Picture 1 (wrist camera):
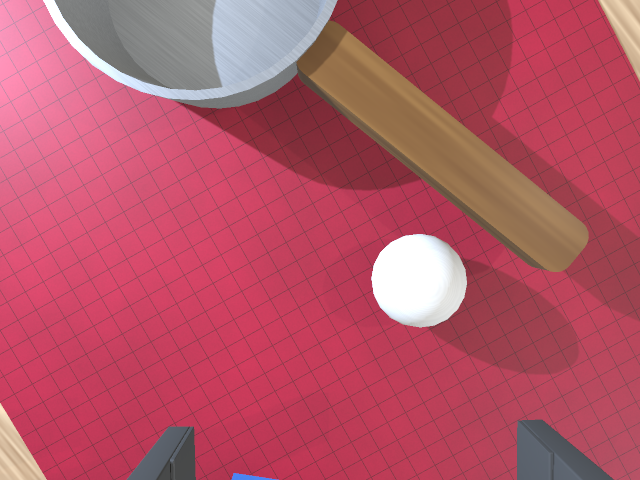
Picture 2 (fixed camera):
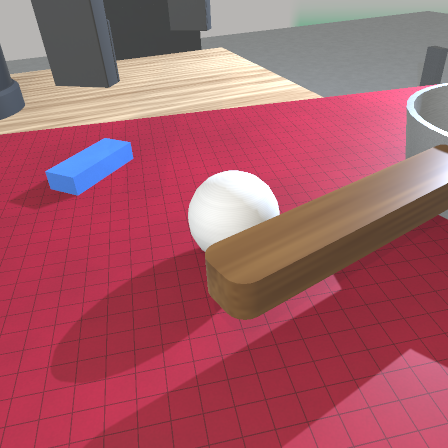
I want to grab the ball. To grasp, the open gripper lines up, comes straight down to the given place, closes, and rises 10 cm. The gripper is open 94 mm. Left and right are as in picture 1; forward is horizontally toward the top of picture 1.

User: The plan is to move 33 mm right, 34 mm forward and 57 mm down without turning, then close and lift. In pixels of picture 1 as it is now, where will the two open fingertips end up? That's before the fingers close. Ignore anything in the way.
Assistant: [311, 307] and [539, 303]

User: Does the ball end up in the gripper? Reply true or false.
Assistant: true
